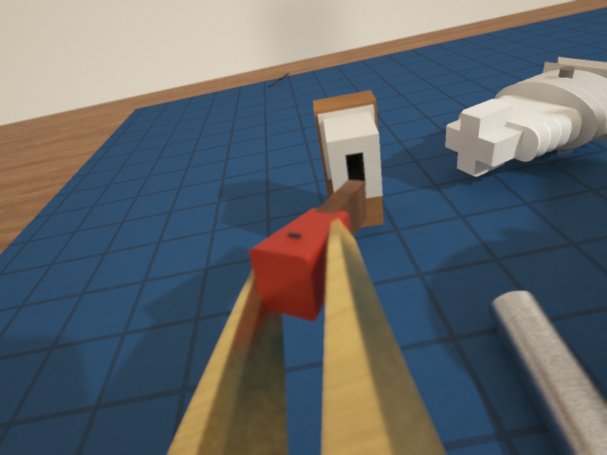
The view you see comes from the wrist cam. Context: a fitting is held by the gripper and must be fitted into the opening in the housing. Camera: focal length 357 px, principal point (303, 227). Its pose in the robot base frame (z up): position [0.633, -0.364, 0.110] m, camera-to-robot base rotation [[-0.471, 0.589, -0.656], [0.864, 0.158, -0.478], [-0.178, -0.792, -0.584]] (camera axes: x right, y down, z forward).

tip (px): (358, 198)
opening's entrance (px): (355, 170)
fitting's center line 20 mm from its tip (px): (333, 226)
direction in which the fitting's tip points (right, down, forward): [0.46, -0.46, 0.76]
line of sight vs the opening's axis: 28 degrees
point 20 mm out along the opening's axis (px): (363, 198)
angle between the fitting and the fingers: 28 degrees
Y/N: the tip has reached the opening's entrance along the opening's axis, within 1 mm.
no
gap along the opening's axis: 20.3 mm
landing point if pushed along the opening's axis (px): (351, 170)
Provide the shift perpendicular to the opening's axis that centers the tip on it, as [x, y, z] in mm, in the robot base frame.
[-0.8, 1.5, -0.4]
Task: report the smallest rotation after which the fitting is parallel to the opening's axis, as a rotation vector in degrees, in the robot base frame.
[-5, 9, 26]
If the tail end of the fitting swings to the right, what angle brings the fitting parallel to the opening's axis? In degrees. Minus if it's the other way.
25
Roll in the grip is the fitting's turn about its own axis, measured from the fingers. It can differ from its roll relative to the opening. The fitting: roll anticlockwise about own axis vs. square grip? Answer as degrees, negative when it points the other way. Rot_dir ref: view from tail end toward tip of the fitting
-29
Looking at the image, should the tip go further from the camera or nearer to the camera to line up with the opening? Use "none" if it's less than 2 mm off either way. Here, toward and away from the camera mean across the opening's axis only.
none
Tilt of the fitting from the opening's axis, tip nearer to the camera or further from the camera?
further
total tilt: 28 degrees
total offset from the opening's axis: 1.7 mm
